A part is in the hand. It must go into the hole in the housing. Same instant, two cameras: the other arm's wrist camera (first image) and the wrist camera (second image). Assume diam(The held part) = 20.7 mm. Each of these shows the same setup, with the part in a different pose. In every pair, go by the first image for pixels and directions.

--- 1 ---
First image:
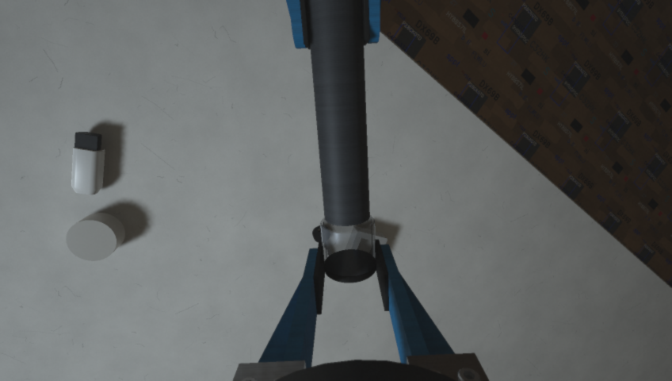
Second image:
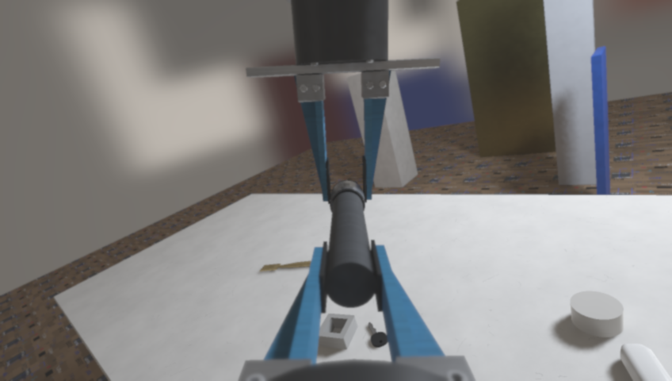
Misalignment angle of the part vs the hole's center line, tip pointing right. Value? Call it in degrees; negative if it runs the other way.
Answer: 0.0

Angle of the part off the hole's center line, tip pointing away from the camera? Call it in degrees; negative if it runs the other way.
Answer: 0.0

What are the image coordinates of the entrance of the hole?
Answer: (347, 220)

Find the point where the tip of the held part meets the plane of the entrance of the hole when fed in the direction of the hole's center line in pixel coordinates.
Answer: (347, 220)

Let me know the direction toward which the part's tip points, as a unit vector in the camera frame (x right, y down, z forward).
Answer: [0.07, 0.95, 0.31]

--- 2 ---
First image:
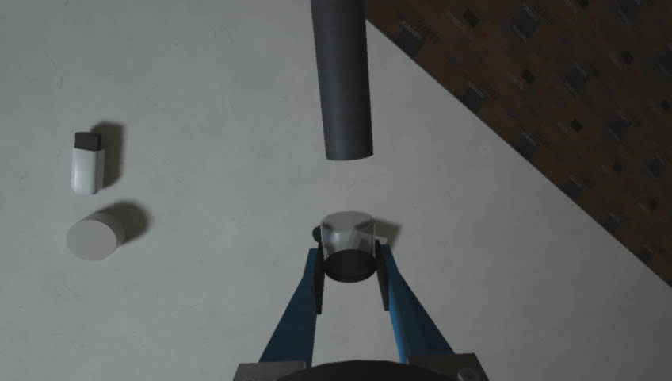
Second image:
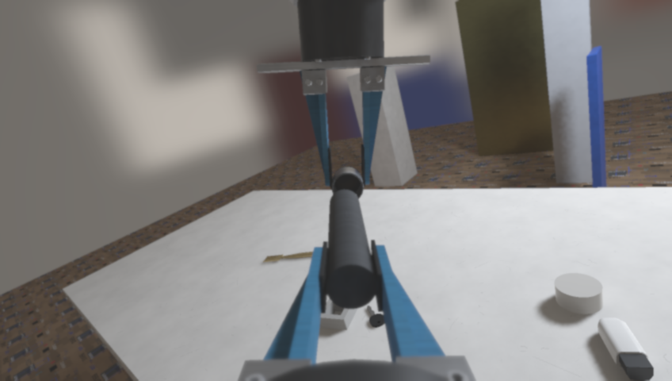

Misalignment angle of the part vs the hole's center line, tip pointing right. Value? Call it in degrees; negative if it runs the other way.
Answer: 1.4

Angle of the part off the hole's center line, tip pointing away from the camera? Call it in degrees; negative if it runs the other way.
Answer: -1.6

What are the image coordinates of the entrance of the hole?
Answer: (347, 220)

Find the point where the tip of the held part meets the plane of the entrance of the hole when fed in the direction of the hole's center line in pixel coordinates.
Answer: (353, 218)

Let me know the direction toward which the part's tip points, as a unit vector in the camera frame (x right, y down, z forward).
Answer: [0.09, 0.95, 0.28]
